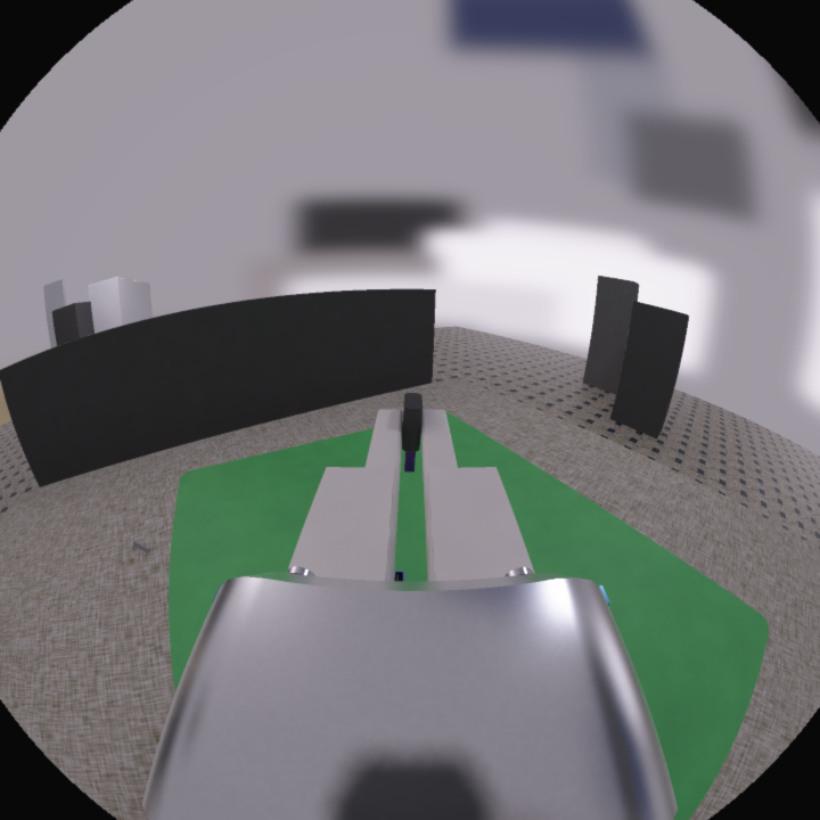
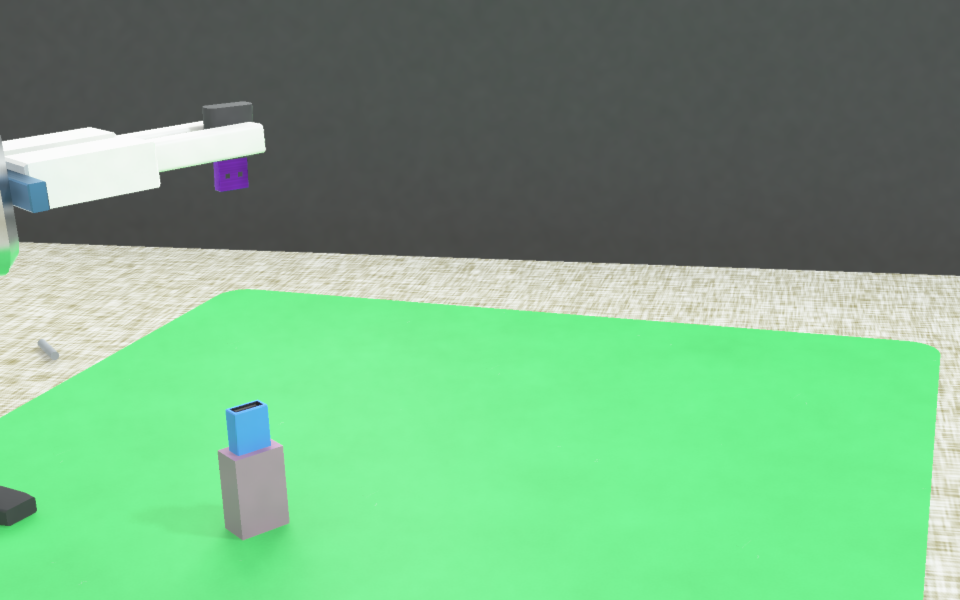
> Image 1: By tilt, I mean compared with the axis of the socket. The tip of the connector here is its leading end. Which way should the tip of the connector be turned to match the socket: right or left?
Right

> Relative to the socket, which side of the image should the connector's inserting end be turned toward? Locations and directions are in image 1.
Right

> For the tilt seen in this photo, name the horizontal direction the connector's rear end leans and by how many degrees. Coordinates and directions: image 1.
Right, 2°

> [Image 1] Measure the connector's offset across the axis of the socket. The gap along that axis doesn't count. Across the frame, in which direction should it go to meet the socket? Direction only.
left

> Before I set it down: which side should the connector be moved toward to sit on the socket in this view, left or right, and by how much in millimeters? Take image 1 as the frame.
Left, 5 millimeters

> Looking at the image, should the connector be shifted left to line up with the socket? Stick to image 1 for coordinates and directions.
Yes
